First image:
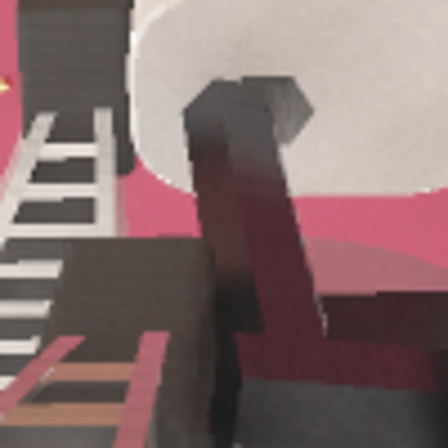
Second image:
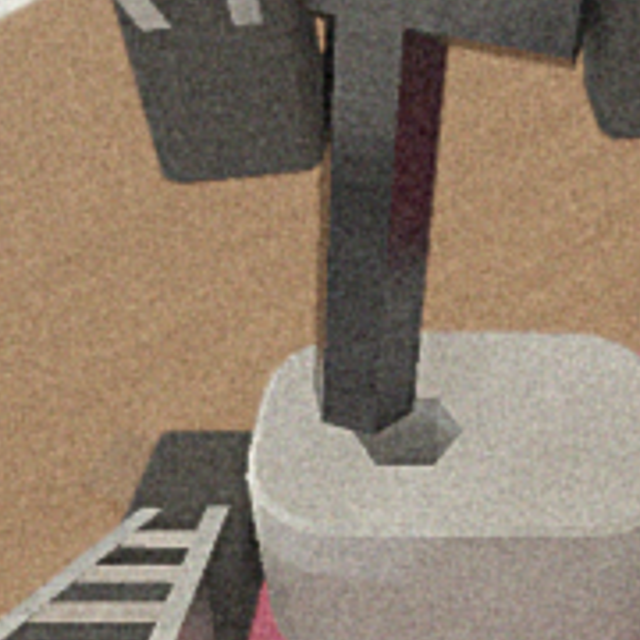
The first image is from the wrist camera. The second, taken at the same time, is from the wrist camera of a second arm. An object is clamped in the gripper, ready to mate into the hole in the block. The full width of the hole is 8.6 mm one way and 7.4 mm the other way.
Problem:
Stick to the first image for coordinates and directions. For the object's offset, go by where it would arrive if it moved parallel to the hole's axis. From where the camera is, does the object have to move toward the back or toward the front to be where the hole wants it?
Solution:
back
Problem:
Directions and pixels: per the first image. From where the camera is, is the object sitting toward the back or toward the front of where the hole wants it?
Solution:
front
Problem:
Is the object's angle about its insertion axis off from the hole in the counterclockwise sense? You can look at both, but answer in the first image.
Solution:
No.
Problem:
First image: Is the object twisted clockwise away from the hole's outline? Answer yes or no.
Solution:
Yes
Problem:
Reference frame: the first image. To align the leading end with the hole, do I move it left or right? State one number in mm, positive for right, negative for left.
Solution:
3
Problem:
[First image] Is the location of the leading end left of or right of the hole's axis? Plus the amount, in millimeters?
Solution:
left, 3 mm
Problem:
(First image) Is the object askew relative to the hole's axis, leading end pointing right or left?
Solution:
left
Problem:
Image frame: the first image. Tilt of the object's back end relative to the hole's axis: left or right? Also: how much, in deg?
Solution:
right, 6°
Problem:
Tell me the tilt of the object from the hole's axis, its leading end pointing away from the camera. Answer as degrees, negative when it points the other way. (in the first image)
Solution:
2
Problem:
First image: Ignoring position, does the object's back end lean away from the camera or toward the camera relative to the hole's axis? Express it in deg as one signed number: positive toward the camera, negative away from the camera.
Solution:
2
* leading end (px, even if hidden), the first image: (227, 113)
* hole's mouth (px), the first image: (266, 111)
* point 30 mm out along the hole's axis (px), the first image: (282, 365)
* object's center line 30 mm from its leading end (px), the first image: (278, 357)
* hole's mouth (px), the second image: (407, 430)
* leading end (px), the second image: (362, 404)
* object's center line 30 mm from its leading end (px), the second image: (386, 33)
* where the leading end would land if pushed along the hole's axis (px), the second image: (364, 420)
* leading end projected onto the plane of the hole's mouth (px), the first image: (227, 102)
